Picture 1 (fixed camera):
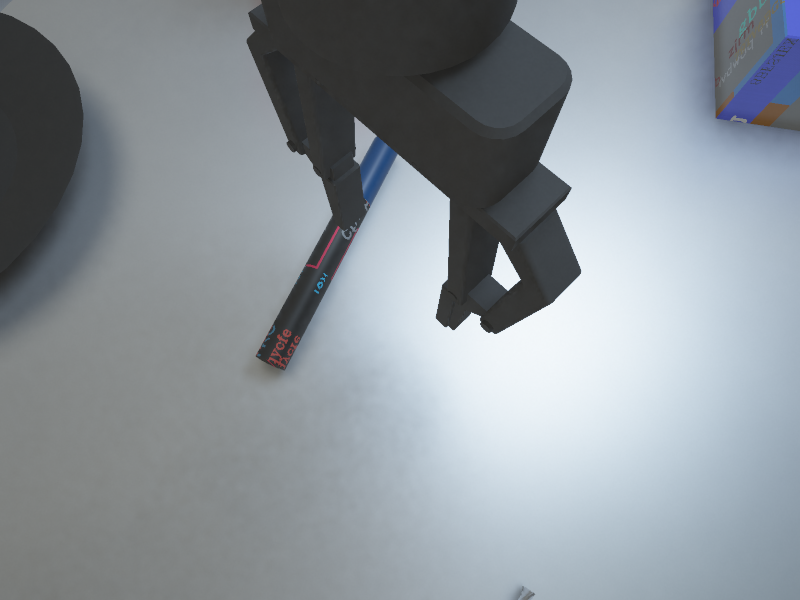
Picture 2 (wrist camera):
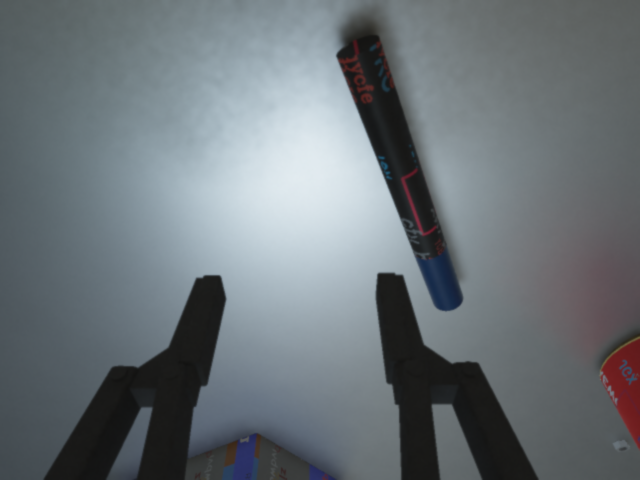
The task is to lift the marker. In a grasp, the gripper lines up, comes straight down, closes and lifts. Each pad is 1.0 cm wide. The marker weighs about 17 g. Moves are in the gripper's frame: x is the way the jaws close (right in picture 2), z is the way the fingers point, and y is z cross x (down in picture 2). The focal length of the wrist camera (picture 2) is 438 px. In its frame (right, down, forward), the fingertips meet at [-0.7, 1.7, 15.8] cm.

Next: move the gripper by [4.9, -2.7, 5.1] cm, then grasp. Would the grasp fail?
No.

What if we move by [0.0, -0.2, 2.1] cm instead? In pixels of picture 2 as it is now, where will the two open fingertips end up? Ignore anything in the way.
[232, 243] and [371, 241]

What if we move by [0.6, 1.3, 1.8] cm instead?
[250, 276] and [383, 274]

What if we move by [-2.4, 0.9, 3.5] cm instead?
[186, 243] and [312, 241]

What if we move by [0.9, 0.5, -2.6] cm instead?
[240, 355] and [411, 353]
